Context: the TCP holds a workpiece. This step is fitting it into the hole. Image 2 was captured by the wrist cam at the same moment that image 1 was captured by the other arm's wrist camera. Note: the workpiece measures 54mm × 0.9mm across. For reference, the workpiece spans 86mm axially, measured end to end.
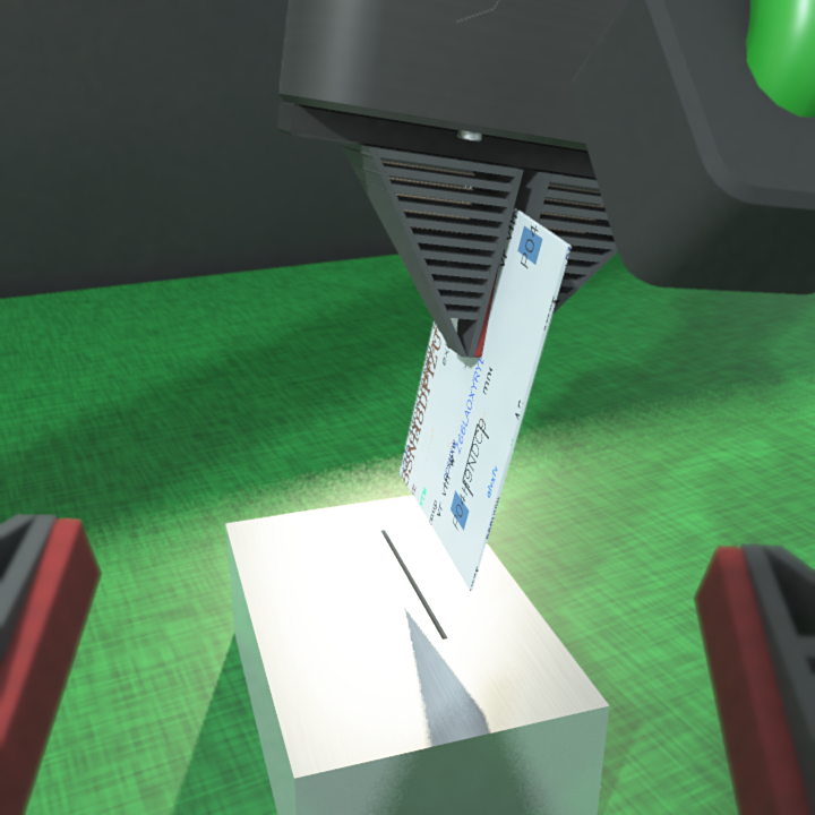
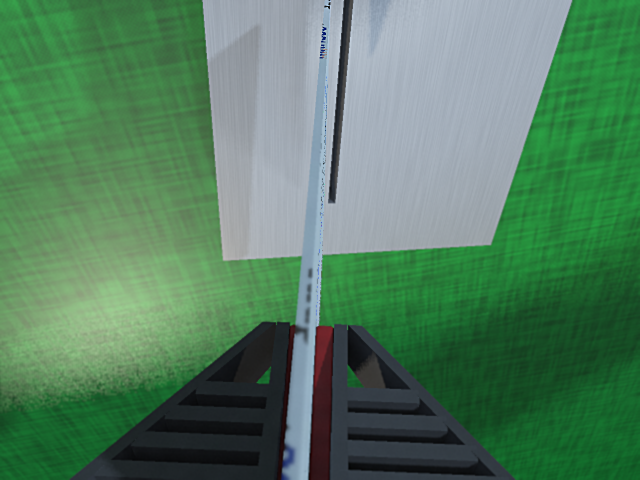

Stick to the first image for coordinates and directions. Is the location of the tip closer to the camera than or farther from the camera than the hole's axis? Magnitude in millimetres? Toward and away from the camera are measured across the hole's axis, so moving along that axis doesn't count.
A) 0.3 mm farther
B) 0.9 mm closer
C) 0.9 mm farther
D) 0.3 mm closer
C
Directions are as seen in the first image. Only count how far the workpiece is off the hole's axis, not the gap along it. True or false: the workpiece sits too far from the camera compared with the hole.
True
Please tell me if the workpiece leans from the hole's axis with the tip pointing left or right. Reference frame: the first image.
left
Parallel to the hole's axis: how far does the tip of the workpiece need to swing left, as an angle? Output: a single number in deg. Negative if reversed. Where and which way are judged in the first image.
-11
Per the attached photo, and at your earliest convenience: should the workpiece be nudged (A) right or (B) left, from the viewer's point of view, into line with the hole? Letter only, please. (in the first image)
B
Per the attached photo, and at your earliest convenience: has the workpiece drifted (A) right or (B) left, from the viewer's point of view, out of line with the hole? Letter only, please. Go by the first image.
A
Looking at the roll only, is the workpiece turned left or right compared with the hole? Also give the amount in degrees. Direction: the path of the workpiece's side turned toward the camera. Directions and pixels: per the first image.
right, 1 degree
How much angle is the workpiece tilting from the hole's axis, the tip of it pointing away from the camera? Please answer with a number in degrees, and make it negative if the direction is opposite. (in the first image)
2
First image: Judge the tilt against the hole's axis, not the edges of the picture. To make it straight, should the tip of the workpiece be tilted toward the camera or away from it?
The tip should be tilted 2° toward the camera.
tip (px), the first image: [432, 527]
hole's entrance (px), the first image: [410, 579]
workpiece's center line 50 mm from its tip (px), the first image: [476, 354]
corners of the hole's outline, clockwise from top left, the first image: [379, 530], [385, 529], [448, 637], [441, 638]
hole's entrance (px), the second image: [340, 101]
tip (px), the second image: [323, 142]
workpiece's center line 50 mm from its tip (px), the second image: [311, 341]
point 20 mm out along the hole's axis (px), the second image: [357, 160]
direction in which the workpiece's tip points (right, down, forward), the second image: [0.03, -0.61, 0.79]
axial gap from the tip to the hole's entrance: 15.4 mm
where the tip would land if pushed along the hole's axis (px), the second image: [313, 98]
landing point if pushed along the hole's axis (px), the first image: [431, 577]
